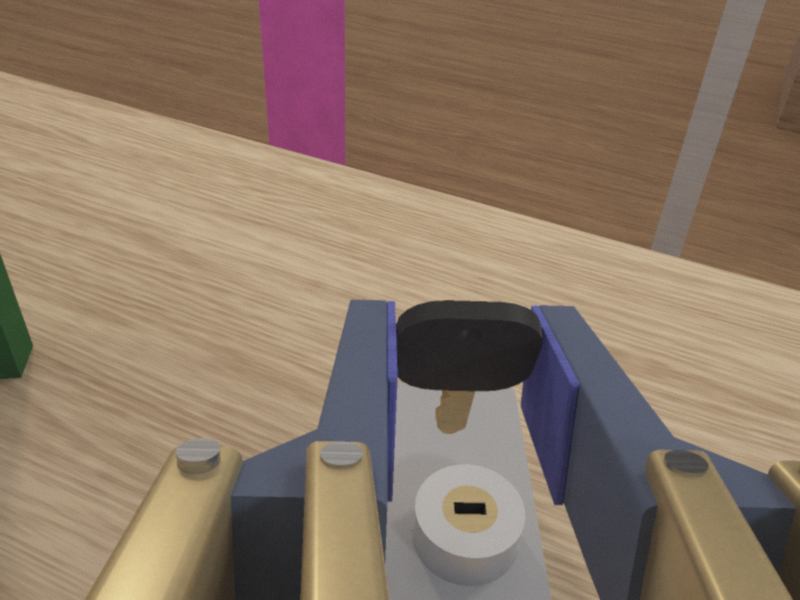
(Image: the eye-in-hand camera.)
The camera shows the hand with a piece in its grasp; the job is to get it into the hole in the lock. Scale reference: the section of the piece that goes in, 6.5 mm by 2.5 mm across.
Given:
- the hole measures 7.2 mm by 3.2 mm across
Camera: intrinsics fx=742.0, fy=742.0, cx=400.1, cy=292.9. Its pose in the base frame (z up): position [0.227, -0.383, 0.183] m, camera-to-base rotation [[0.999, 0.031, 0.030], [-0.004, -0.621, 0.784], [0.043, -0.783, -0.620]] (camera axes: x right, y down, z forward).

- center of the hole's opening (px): [470, 508]
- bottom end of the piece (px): [447, 428]
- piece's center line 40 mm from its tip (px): [471, 323]
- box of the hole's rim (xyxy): [453, 502, 486, 515]
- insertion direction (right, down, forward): [-0.04, 0.78, 0.62]
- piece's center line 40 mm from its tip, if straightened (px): [467, 271]
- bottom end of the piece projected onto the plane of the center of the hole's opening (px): [439, 500]

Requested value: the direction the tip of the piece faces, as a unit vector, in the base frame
[0.00, 0.29, -0.96]

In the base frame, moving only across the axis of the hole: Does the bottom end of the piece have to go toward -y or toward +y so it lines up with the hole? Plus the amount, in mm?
-y, 2 mm

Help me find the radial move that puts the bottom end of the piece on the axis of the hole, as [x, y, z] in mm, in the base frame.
[6.8, -2.1, 0.0]

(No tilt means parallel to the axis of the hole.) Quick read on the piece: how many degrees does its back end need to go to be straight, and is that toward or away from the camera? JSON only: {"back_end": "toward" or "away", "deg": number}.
{"back_end": "away", "deg": 16.6}

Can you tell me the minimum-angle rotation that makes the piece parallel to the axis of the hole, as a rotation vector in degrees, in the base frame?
[-17, 0, 0]

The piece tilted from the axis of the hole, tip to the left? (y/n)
yes

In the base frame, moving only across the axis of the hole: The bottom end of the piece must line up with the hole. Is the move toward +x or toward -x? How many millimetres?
+x, 7 mm
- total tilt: 16.9°
